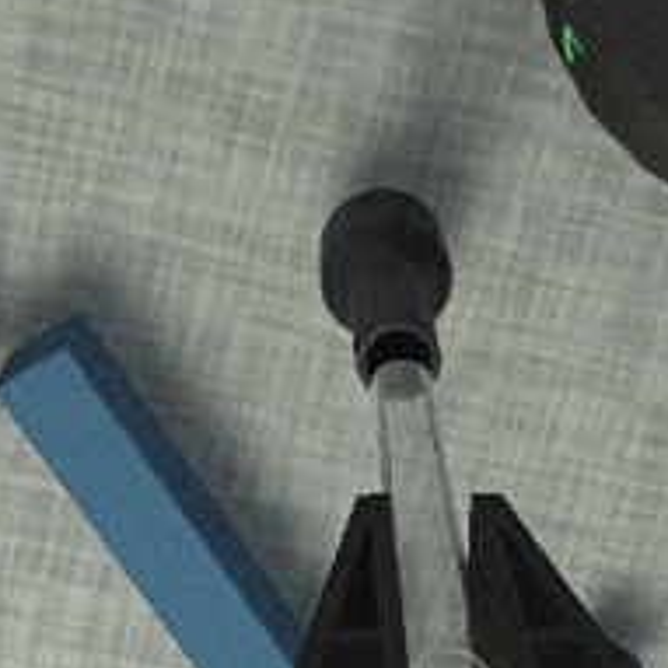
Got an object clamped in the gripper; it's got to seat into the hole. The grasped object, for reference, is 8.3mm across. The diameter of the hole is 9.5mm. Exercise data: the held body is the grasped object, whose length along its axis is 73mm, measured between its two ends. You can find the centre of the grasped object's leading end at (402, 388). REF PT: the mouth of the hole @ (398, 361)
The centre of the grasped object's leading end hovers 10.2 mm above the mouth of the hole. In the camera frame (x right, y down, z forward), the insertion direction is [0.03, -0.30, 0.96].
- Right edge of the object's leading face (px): (433, 384)
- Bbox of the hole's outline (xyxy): [364, 329, 432, 393]
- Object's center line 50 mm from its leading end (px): (428, 564)
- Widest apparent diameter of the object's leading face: 62 px
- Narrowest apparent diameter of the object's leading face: 57 px
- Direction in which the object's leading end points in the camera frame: [0.03, -0.30, 0.96]
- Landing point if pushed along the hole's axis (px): (398, 361)
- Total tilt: 0 deg
